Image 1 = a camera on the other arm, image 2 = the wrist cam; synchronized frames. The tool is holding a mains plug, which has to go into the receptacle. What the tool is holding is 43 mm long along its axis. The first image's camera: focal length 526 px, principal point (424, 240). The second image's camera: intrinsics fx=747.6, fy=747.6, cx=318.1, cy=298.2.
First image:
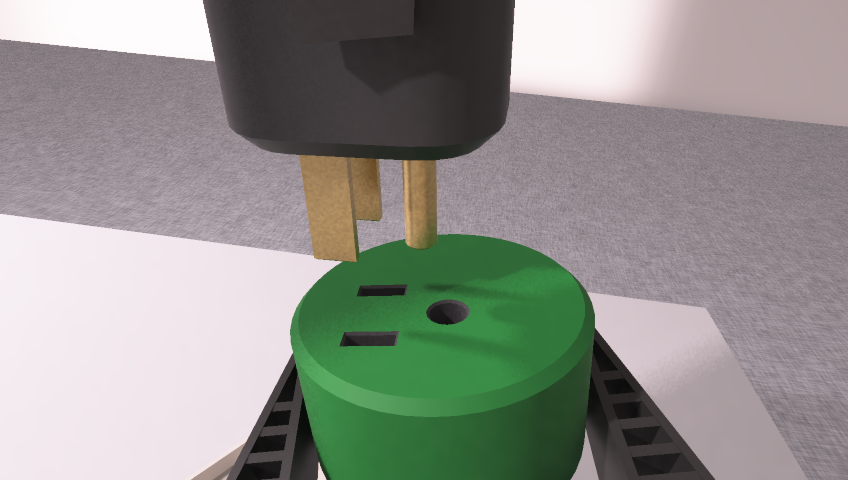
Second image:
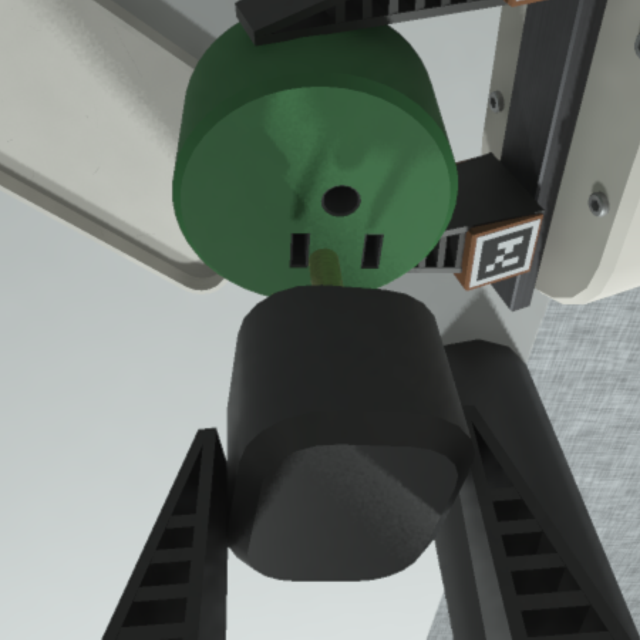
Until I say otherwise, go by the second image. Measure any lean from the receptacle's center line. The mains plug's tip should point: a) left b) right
b
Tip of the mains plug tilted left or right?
Left
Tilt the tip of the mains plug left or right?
Right
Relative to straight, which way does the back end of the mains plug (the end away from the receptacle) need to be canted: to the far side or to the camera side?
Far side
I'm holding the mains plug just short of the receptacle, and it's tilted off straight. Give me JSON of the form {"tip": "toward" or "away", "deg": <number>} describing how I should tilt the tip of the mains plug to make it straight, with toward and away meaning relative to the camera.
{"tip": "toward", "deg": 3}
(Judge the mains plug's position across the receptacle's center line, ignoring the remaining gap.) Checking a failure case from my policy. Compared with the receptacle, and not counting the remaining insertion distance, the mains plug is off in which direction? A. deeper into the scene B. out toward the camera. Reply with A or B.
A
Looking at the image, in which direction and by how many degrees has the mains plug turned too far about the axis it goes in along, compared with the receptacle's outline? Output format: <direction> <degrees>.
clockwise 7
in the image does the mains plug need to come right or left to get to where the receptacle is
right
